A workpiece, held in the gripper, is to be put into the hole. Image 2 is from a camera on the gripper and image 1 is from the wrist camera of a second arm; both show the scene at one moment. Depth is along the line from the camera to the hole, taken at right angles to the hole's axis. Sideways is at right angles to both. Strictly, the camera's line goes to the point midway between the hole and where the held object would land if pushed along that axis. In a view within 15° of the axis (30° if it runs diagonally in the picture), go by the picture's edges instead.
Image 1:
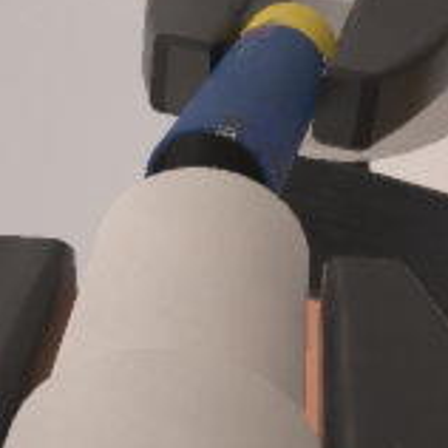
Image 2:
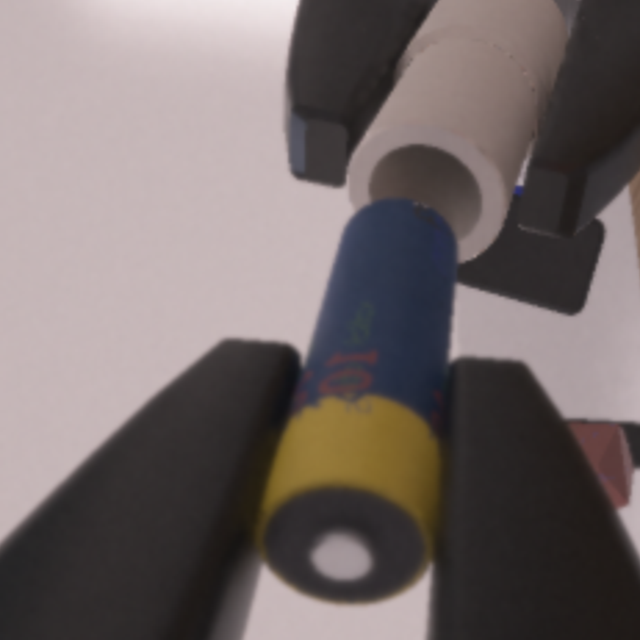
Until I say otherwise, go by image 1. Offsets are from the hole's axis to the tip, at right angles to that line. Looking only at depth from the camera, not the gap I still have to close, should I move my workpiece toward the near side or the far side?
Toward the far side.
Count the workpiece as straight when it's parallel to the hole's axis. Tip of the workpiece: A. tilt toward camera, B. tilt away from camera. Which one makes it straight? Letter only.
B
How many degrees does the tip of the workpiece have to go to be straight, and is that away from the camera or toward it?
4°, away from the camera
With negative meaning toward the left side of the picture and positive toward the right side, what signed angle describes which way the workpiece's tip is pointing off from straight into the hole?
-9°
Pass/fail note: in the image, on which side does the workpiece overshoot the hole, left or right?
Left
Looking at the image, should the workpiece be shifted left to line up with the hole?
No
